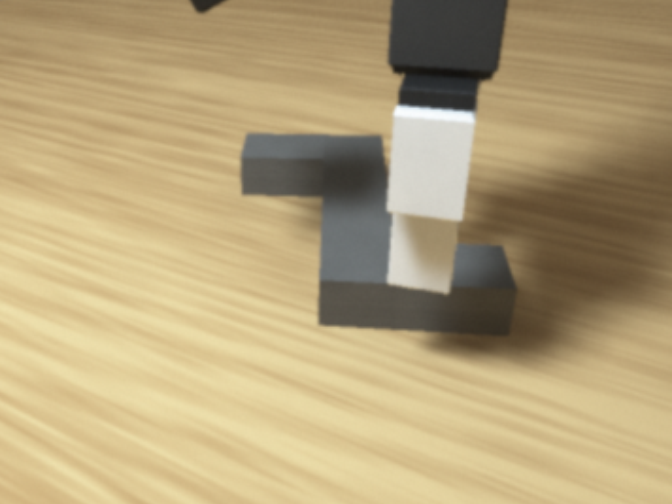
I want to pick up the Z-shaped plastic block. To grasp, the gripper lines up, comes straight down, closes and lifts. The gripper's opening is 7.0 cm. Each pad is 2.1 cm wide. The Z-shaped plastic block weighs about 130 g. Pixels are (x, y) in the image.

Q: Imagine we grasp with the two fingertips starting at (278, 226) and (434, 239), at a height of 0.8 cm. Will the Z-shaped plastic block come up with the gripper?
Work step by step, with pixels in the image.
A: Way in: clear.
The fingers overlap it by 1.4 cm from their tips.
Width at the pads: 3.1 cm
Once gripped, the pads press on it head-on.
Weight: about 130 g
Center of mass: (354, 216), 0.9 cm horizontally from the middle of where it's gripped
The pads can hold that.
Answer: Yes
